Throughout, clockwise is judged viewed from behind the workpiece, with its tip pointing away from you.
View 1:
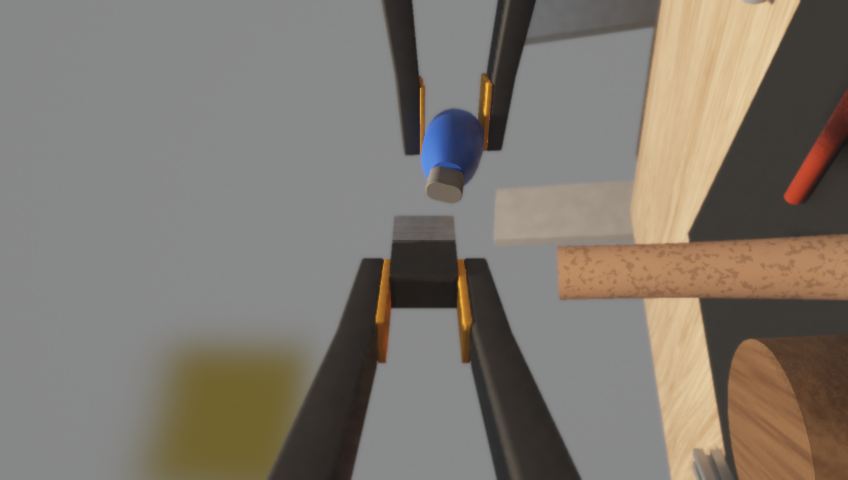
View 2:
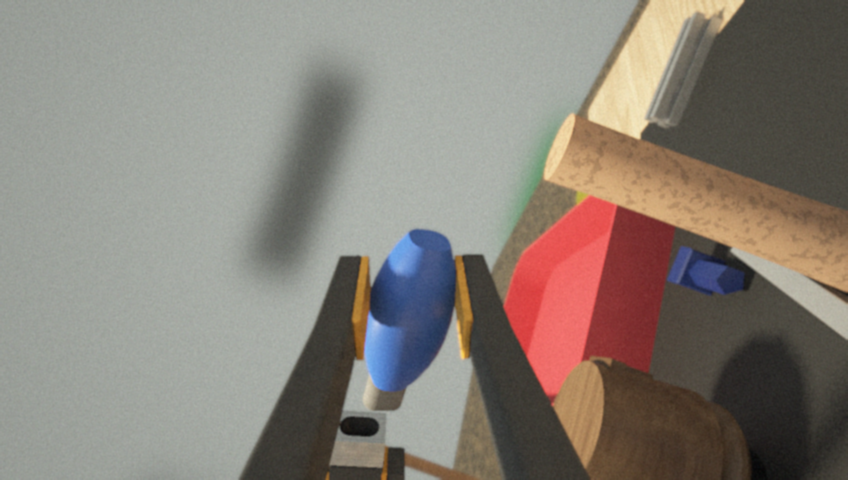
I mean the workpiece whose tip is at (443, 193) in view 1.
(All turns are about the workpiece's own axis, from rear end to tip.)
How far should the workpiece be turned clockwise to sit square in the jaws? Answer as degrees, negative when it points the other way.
11
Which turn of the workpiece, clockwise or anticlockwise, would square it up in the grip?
clockwise
